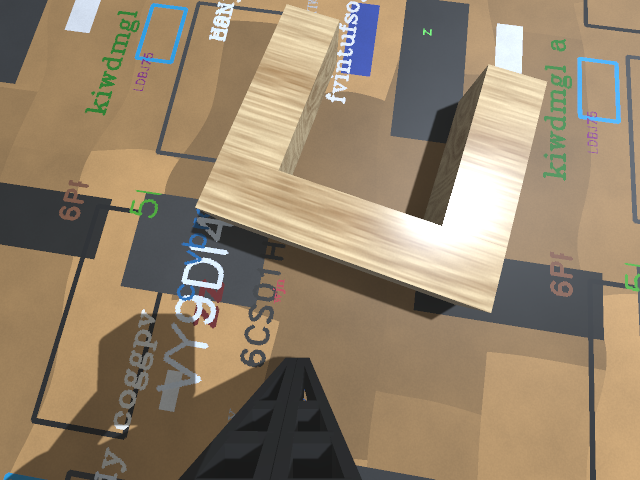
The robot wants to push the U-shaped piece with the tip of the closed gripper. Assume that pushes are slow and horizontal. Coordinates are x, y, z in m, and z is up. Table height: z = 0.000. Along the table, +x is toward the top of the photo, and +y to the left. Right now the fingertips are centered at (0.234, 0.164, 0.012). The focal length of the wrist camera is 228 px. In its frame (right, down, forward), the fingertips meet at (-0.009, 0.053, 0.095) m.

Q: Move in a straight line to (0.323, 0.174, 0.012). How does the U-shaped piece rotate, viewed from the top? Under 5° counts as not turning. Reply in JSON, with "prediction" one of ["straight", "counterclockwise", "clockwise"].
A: {"prediction": "clockwise"}

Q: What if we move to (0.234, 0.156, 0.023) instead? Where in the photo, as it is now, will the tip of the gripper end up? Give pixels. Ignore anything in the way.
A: (316, 379)

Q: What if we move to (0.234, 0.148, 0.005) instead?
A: (334, 360)
